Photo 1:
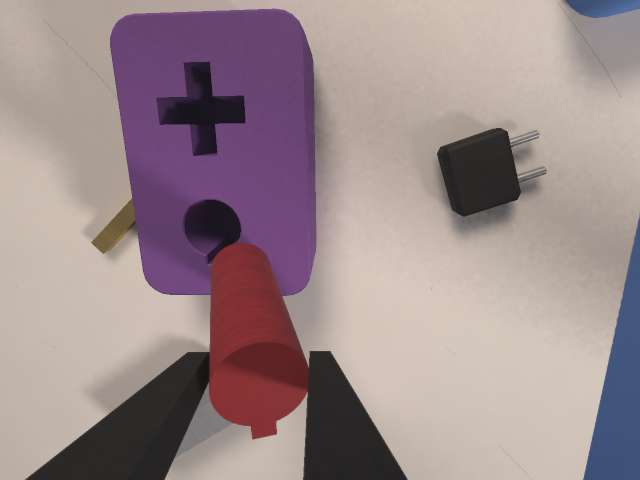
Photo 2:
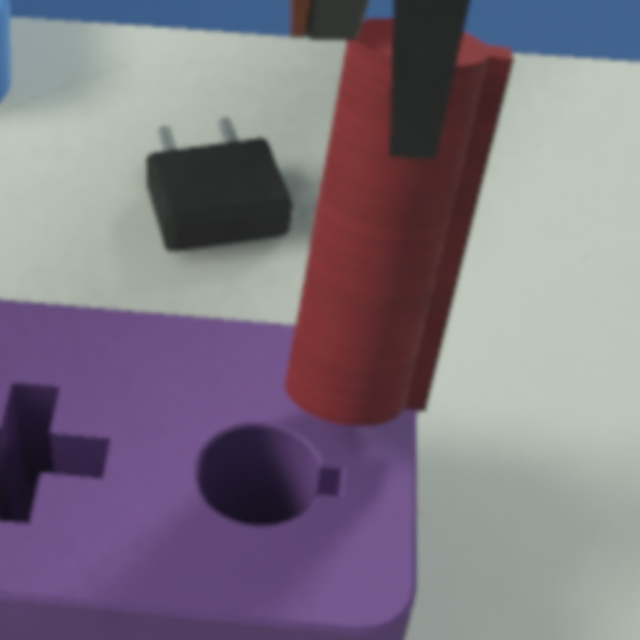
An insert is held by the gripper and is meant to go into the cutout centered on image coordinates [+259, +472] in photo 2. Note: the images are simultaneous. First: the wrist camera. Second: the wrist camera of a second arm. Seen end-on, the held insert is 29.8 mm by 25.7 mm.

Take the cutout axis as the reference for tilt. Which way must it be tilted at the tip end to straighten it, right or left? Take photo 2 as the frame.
right
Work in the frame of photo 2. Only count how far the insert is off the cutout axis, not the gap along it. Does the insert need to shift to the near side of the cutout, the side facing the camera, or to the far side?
near
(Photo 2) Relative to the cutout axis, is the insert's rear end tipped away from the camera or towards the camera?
Away
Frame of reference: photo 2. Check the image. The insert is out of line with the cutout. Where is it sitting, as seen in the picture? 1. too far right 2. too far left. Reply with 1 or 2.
1
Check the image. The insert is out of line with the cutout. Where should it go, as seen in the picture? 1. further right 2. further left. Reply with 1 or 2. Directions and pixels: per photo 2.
2
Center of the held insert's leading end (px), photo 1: (241, 270)
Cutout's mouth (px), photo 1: (211, 228)
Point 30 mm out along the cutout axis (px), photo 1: (186, 246)
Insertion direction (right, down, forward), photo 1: [0.06, -0.27, 0.96]
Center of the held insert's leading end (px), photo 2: (345, 392)
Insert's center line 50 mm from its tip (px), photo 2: (391, 171)
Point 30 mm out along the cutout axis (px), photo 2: (267, 379)
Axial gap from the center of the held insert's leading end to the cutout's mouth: 10.7 mm
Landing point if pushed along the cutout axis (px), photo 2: (340, 424)
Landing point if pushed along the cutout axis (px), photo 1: (247, 262)
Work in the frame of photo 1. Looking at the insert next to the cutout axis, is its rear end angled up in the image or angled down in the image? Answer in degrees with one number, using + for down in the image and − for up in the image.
4
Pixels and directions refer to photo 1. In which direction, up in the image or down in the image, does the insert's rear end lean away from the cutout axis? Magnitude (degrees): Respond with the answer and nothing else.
Down, 4°
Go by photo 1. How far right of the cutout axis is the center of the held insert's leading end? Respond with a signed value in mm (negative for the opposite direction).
15.4
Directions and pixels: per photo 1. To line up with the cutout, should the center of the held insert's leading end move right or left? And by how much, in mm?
Left, 15.4 mm
